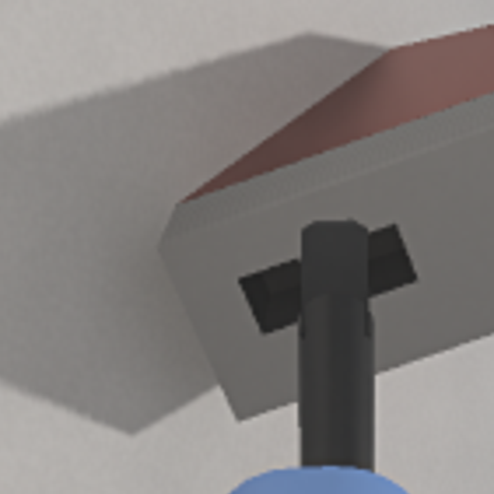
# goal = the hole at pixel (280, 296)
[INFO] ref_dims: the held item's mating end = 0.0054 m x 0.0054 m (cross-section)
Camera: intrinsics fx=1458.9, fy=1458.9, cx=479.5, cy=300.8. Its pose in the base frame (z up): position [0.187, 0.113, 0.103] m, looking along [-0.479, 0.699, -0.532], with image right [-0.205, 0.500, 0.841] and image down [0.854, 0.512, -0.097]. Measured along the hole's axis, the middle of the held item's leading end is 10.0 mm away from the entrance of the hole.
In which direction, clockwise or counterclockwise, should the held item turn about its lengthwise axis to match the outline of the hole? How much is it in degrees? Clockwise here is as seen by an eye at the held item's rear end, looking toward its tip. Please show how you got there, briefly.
Across its tip, its midline runs from (316, 234) to (354, 233)
Matched to the hole, that would run from (317, 238) to (353, 228)
So it's rolled about 20° clockwise
Answer: 20 deg counterclockwise
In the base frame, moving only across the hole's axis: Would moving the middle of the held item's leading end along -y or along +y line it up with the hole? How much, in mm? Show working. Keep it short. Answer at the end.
Move right ≈ -4.0 mm, along [-0.13, 0.65, 0.75]
Move farther from the camera ≈ 10.4 mm, along [0.66, 0.62, -0.42]
y: -4.0 × 0.65 + 10.4 × 0.62 = 3.8 mm
Answer: 3.8 mm +y
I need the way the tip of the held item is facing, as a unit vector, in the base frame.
[-0.93, 0.07, -0.35]
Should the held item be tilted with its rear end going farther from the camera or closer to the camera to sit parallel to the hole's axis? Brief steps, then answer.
If it were straight, the held item would be seen about 19° from end-on
It's seen about 44° from end-on
Its rear end leans 44 - 19 = 25° farther from the camera, so its tip points closer to the camera
Answer: closer
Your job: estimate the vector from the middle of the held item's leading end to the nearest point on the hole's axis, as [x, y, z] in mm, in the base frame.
[7.4, 3.9, -7.4]
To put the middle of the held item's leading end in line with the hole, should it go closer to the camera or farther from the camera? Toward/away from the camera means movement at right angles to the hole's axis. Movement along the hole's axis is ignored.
farther
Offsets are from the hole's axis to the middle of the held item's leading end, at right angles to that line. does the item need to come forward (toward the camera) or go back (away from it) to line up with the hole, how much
back, 10.4 mm
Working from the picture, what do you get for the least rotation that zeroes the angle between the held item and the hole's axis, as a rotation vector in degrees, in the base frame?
[7, -13, -21]
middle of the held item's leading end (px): (335, 233)
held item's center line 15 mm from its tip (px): (336, 366)
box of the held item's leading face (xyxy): [315, 219, 354, 247]
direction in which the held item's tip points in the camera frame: [-0.07, -0.73, 0.68]
